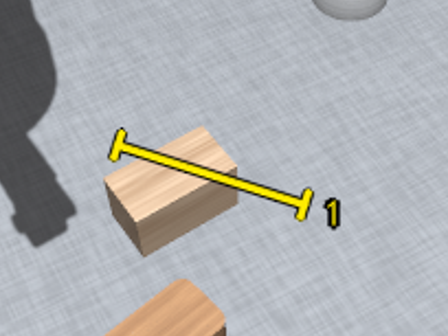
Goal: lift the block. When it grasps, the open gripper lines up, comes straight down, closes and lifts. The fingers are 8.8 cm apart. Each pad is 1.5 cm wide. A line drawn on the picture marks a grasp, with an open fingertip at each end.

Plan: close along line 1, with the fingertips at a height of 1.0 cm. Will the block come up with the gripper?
Yes.
